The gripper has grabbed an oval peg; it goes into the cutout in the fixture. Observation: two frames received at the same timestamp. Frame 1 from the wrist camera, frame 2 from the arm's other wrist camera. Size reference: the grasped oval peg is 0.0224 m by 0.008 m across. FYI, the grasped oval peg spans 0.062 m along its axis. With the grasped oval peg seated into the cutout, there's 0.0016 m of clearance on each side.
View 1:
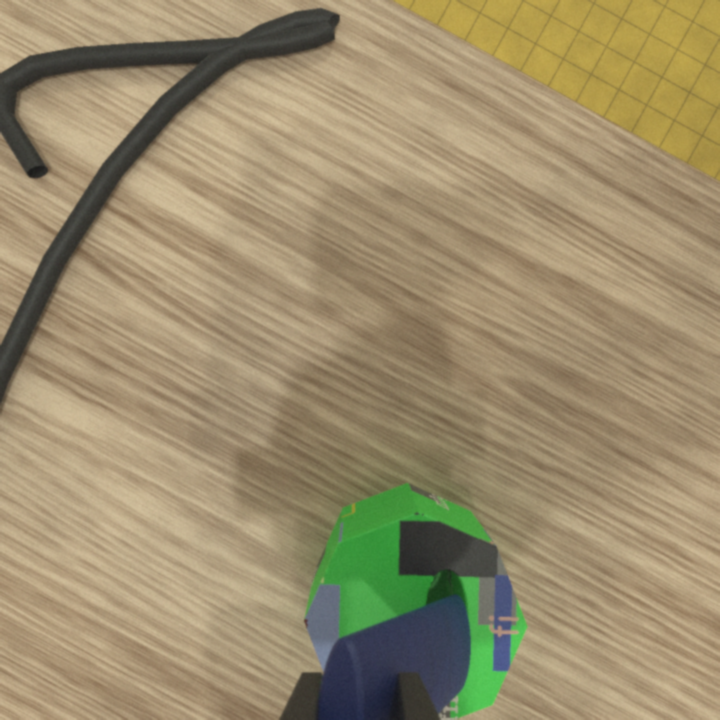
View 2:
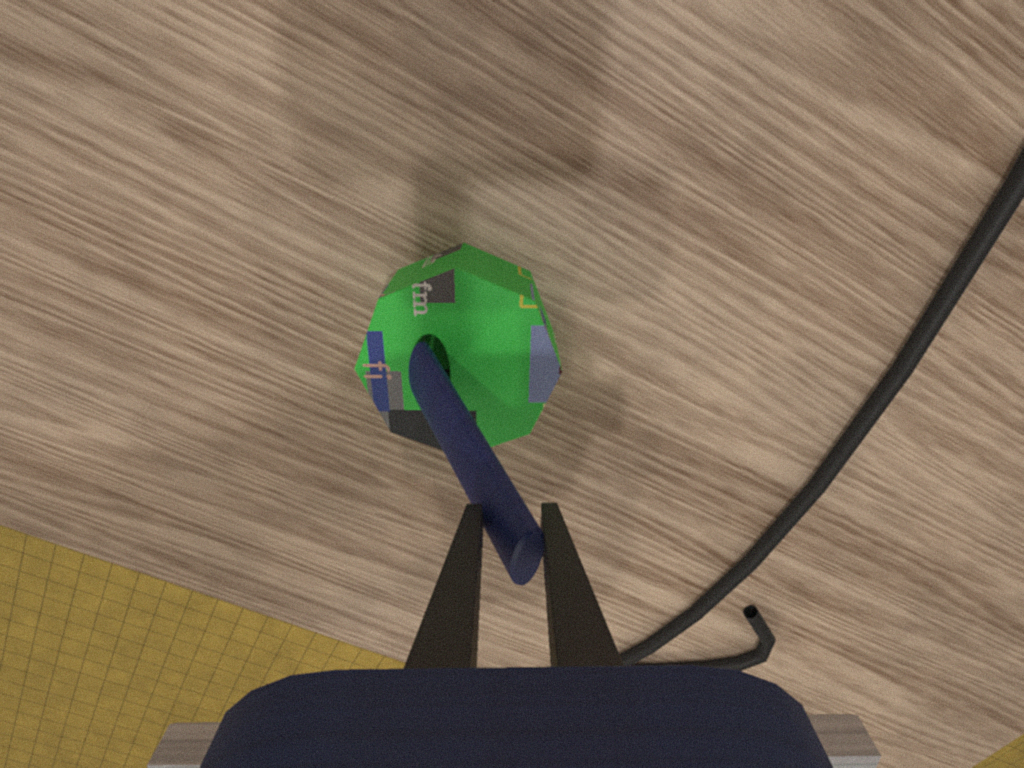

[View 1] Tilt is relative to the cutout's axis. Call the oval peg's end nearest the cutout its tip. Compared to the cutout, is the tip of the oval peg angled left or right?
Right.

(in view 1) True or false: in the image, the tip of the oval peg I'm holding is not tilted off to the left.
True

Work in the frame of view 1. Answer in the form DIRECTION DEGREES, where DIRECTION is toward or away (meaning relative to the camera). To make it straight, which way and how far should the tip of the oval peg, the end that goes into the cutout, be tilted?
toward 27

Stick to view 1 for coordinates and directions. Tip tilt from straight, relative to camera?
27° away from the camera.

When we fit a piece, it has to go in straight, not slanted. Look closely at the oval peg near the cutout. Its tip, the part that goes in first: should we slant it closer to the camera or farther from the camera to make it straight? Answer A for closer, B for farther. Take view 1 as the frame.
A

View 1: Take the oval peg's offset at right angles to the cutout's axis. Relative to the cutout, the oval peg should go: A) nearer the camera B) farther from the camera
A

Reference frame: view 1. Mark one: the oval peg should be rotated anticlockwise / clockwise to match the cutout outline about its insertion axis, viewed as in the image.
clockwise
